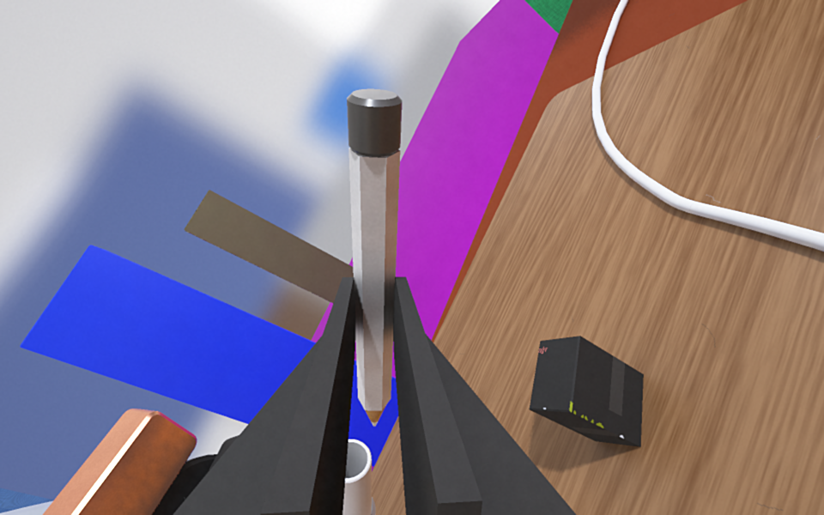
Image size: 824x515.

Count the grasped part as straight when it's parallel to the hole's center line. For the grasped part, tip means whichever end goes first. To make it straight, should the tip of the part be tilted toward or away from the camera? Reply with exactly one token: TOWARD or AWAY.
TOWARD
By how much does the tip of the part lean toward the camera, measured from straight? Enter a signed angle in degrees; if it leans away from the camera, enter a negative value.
-2°
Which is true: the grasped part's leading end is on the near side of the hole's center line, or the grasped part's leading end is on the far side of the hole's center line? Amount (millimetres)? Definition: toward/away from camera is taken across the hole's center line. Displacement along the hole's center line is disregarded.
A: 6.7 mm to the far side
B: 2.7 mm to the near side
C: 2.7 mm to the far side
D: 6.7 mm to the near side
A
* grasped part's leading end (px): (374, 424)
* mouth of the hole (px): (348, 459)
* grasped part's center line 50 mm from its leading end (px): (374, 319)
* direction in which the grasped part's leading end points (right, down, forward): [-0.06, 0.82, 0.57]
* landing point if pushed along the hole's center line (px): (374, 439)
